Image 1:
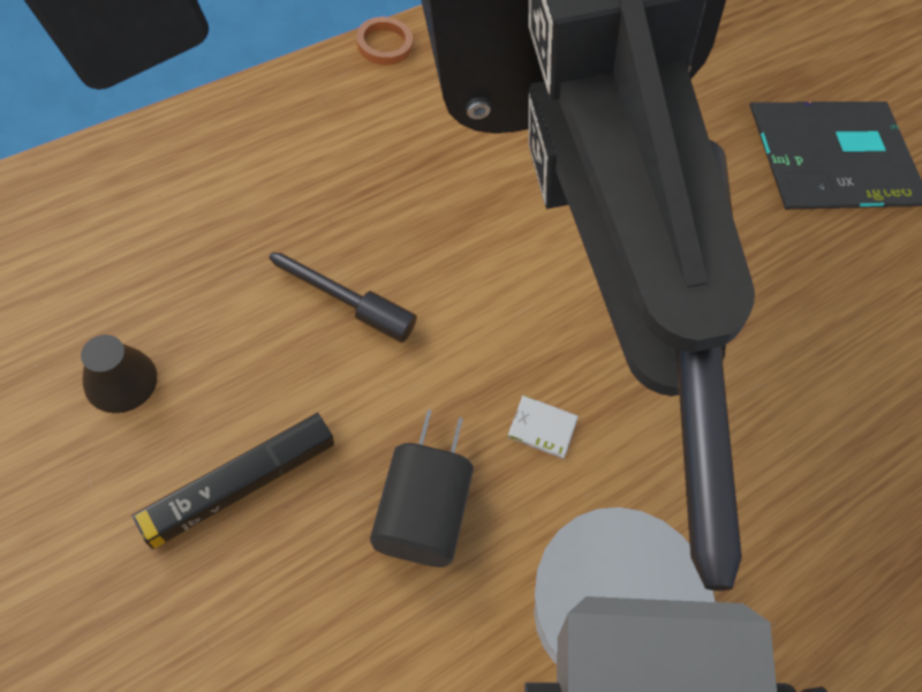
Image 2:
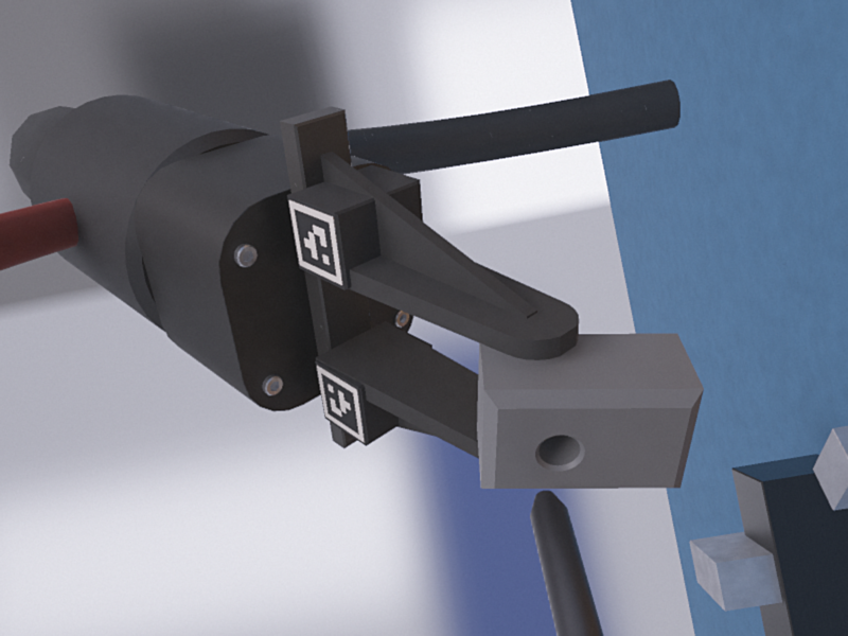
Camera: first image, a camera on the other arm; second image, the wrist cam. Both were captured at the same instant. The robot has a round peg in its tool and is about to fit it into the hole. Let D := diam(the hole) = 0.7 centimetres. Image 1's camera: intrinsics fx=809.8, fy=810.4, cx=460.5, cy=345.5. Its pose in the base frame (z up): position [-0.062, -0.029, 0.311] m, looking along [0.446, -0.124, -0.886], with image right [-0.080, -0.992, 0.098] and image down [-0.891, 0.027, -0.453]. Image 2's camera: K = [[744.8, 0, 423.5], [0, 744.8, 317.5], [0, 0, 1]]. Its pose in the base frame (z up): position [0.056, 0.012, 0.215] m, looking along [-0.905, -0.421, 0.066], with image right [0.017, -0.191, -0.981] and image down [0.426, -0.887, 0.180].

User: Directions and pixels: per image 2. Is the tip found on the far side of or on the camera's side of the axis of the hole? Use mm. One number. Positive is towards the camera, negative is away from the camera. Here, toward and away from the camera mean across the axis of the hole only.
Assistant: -6.9
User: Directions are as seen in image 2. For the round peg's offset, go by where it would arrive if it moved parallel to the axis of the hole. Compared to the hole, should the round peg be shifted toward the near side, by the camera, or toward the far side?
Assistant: Toward the near side, 6.9 mm.
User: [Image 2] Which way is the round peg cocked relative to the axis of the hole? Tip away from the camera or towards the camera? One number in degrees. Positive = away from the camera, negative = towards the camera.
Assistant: -1
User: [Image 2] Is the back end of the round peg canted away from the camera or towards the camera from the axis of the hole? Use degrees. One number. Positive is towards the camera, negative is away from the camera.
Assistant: -1
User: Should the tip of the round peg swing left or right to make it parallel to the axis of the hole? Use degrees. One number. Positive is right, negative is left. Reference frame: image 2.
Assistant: 4
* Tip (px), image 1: (718, 588)
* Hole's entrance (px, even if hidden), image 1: (656, 610)
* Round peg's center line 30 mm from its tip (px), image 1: (700, 376)
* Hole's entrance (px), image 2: (559, 453)
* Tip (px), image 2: (544, 497)
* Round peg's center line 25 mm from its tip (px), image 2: (578, 627)
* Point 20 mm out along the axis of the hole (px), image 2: (578, 548)
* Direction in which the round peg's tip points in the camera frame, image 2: [-0.06, -0.55, 0.83]
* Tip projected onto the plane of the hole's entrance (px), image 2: (542, 485)
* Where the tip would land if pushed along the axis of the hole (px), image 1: (720, 611)
